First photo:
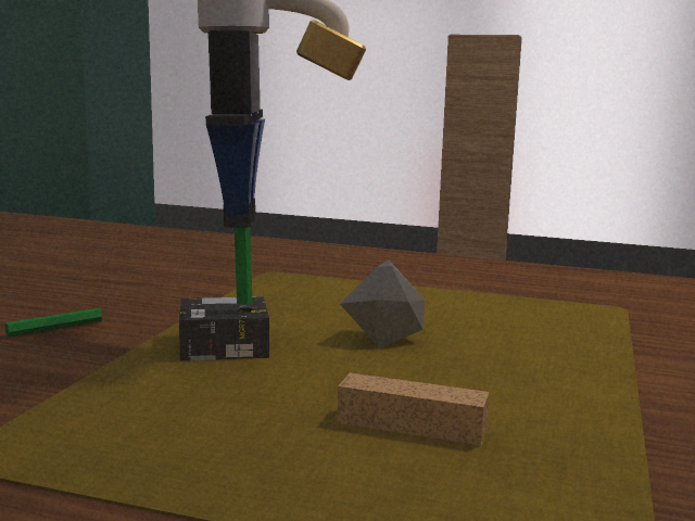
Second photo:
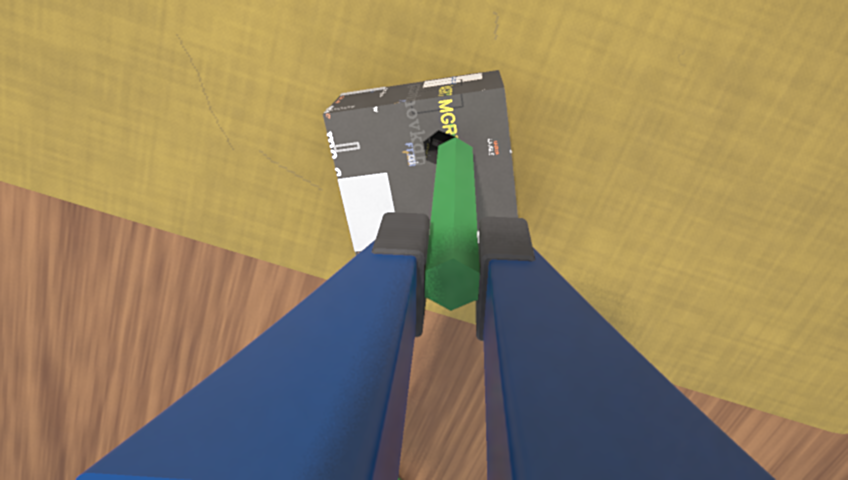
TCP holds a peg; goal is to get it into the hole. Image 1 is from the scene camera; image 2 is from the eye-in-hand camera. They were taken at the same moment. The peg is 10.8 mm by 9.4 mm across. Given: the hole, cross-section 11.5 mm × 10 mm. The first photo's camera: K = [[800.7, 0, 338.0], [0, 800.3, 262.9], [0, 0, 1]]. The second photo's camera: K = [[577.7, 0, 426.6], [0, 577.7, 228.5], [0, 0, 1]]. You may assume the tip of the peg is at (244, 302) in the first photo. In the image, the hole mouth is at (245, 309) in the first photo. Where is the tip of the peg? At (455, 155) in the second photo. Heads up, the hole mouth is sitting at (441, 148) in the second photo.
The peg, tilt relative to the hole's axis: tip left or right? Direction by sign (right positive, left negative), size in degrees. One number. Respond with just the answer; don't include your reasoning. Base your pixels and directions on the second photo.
0

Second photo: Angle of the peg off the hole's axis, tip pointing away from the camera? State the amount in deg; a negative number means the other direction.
-1

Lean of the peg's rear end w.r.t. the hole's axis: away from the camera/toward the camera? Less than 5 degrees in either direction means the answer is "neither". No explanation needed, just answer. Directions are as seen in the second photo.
neither

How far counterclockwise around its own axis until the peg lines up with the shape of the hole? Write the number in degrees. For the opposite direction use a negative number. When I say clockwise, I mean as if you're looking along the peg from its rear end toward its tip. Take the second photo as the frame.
10

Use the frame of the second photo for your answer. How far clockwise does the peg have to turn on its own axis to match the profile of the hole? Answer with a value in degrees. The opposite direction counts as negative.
-10
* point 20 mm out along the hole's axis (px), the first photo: (245, 282)
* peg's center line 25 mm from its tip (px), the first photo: (243, 267)
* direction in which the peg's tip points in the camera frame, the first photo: [0.00, 0.97, 0.24]
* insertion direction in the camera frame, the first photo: [-0.02, 0.97, 0.23]
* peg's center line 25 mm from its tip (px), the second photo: (454, 190)
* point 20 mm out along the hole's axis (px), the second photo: (438, 171)
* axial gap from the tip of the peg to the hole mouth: 6.5 mm
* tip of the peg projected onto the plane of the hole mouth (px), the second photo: (455, 149)
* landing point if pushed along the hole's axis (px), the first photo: (244, 311)
